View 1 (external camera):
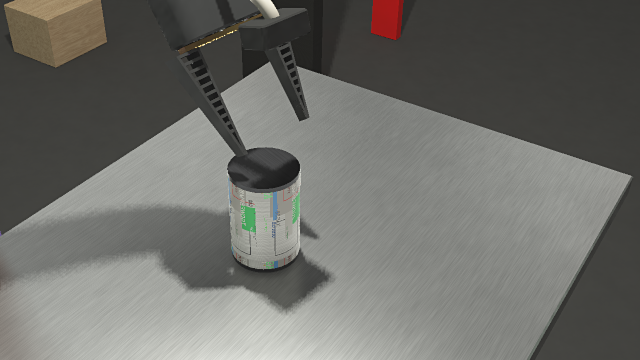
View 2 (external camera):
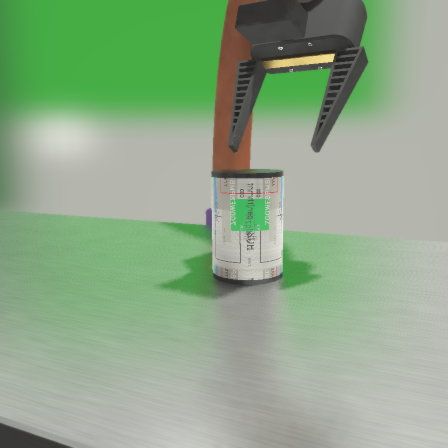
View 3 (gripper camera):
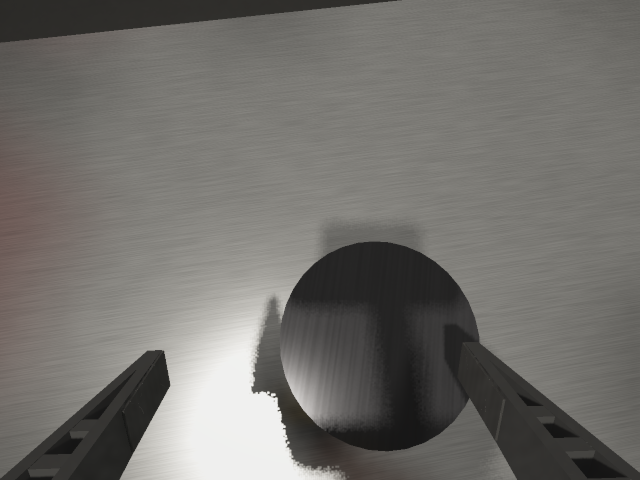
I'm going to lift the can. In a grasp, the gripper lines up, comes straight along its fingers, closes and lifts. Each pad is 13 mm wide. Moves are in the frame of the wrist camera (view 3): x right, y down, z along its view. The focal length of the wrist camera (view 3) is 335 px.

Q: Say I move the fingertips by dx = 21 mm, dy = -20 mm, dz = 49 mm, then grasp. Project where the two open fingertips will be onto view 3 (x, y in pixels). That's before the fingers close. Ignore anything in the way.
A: (265, 281) and (460, 277)

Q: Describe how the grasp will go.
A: It's held firmly, and lifts cleanly.

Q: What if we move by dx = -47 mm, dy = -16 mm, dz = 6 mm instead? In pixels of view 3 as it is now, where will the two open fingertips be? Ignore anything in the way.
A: (26, 308) and (303, 302)
